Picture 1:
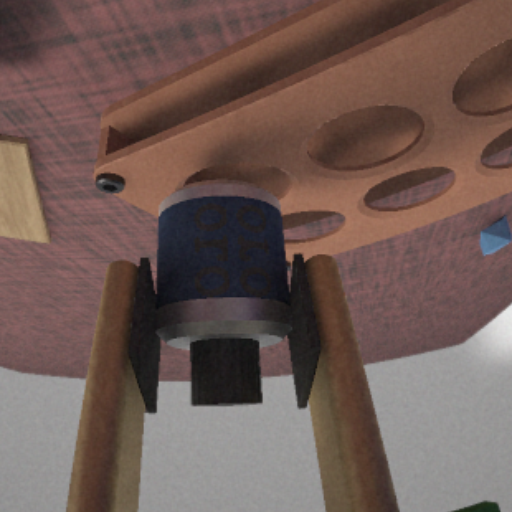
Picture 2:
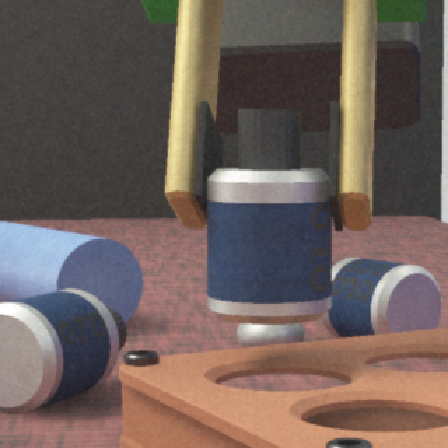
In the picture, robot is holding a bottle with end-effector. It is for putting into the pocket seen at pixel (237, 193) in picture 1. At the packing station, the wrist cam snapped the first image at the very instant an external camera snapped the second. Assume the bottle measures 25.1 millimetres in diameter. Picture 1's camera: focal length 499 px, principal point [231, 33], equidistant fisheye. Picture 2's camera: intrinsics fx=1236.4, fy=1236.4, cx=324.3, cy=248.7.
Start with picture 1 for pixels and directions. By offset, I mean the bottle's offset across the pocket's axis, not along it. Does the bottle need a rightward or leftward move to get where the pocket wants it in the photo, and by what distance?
Rightward, 4 mm
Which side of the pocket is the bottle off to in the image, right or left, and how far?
Left, 4 mm
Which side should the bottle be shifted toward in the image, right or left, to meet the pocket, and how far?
Right, 4 mm
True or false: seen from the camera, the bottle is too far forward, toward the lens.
True
